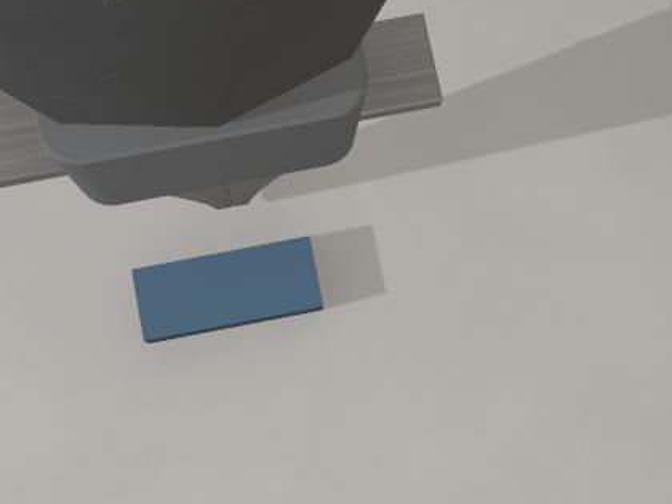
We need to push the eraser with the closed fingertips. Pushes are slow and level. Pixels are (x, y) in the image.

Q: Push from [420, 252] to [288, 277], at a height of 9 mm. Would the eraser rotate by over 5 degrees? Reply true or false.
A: false
